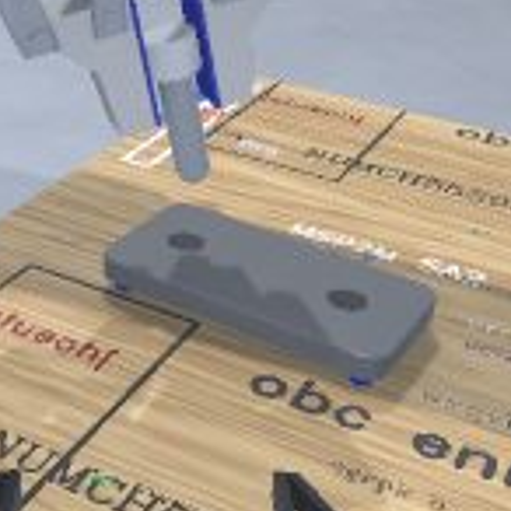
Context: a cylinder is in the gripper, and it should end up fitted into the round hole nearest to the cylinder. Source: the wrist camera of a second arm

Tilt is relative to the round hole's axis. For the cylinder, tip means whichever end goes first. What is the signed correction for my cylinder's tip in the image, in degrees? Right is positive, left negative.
-15°
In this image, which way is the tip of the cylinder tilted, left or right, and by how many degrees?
Right, 15 degrees
